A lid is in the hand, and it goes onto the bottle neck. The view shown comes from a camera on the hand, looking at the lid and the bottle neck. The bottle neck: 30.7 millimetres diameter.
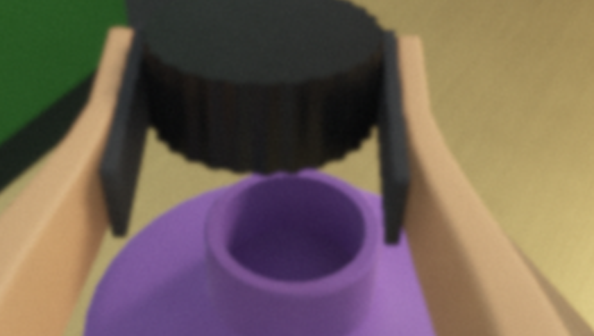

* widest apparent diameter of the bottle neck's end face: 171 px
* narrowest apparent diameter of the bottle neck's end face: 124 px
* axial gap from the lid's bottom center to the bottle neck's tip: 0.0241 m
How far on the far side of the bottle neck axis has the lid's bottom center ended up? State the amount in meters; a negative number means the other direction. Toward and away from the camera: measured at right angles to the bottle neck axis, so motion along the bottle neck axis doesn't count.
+0.0006
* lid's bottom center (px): (263, 113)
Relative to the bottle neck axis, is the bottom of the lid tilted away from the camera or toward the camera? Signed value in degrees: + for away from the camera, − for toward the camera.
-9.2
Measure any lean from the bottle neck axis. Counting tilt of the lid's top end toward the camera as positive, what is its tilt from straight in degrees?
-9.2°
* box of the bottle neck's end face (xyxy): [207, 168, 378, 293]
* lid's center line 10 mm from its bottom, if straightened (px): (263, 59)
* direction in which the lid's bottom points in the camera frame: [-0.01, 0.84, 0.54]
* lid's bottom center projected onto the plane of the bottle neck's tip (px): (264, 223)
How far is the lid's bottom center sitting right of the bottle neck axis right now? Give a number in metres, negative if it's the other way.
-0.0050
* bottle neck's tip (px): (293, 225)
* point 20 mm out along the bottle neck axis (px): (295, 136)
